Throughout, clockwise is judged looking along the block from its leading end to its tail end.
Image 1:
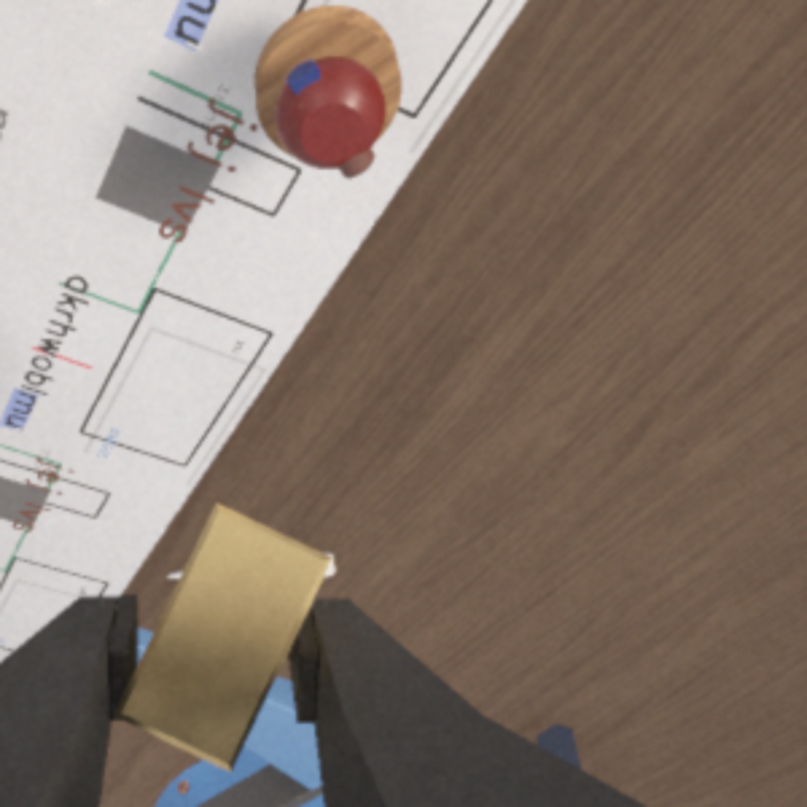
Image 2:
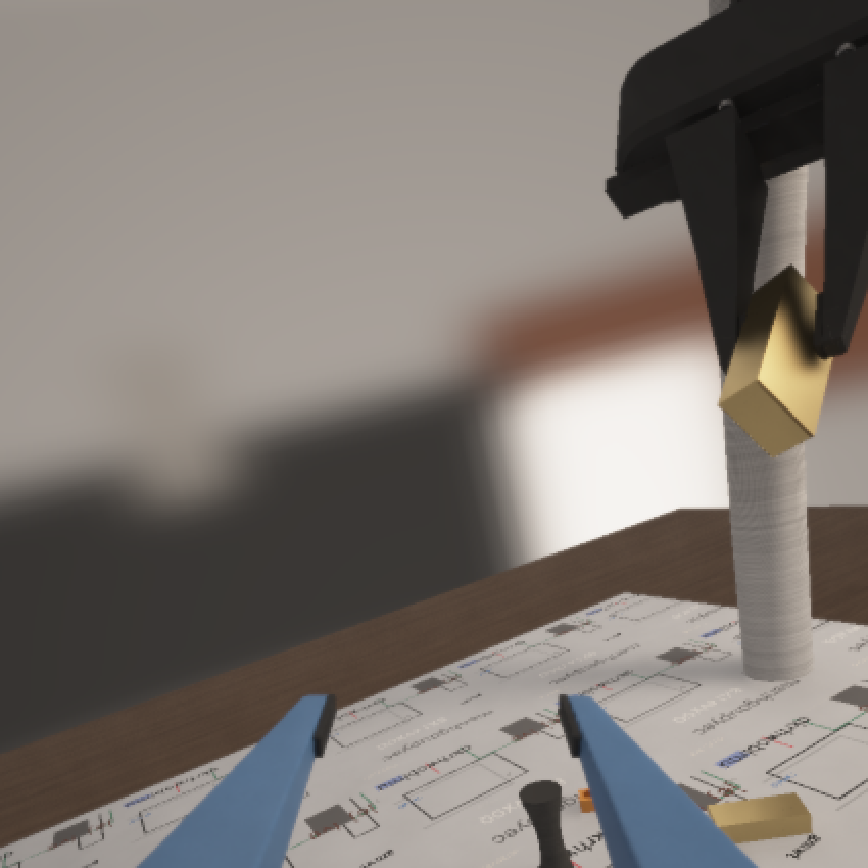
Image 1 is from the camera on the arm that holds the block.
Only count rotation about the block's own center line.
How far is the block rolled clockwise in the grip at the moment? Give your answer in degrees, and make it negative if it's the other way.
-25.0
